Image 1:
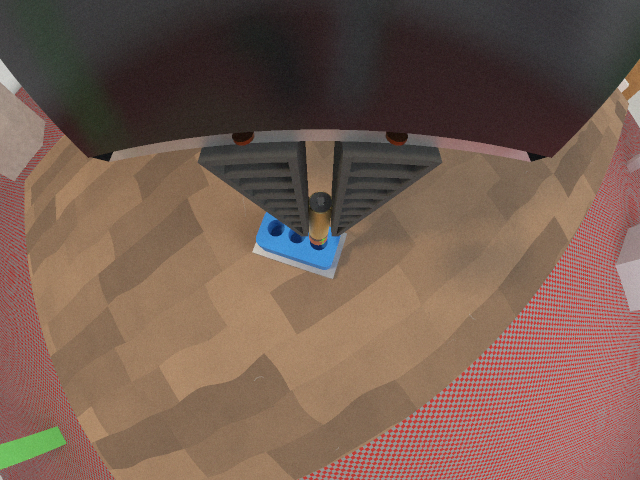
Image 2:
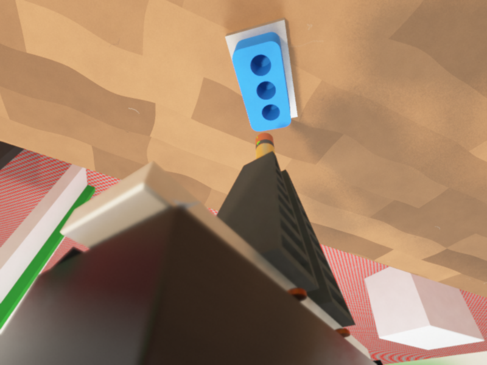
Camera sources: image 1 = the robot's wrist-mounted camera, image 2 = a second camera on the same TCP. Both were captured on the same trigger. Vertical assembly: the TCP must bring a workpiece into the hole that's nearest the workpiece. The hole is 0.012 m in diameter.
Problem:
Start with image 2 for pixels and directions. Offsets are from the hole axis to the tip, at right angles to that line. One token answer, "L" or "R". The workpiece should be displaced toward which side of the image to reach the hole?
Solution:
R

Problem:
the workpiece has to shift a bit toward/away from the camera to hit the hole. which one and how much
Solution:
toward, 2 mm

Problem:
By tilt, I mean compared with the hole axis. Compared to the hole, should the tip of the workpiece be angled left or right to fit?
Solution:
Right.

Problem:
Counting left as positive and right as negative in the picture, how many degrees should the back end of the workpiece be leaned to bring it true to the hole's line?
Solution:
5°

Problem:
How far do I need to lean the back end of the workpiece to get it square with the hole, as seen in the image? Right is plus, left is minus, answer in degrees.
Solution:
-5°
